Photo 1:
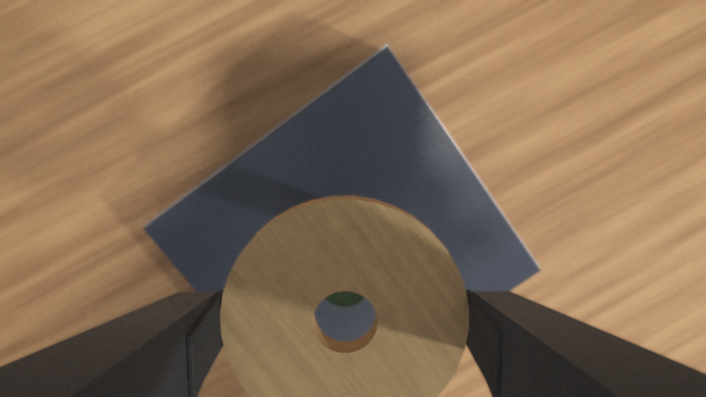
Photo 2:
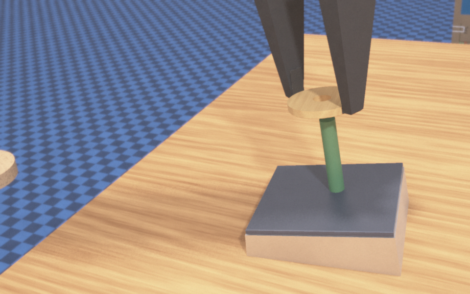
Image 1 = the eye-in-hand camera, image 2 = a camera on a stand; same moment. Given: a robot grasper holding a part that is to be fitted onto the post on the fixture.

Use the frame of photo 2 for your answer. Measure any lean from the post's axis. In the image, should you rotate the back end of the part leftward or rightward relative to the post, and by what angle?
Leftward, 2°

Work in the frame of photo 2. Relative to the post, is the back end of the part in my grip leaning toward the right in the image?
Yes

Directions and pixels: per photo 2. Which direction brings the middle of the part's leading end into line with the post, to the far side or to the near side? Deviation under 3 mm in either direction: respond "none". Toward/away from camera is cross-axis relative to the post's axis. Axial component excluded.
none

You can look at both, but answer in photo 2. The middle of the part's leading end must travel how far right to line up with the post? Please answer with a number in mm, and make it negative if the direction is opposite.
1.4

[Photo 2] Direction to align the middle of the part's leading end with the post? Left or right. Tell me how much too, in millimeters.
Right, 1.4 mm
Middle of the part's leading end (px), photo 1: (345, 312)
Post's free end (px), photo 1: (344, 283)
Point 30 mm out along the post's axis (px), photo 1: (345, 357)
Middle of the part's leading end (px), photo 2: (322, 105)
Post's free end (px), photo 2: (327, 118)
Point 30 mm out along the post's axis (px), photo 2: (320, 74)
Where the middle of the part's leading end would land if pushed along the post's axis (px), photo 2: (324, 120)
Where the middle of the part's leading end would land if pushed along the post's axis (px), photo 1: (345, 292)

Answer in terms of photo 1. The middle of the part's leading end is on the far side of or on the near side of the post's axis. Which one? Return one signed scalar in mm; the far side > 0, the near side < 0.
1.9

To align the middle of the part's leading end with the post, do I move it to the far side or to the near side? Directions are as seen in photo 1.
Near side
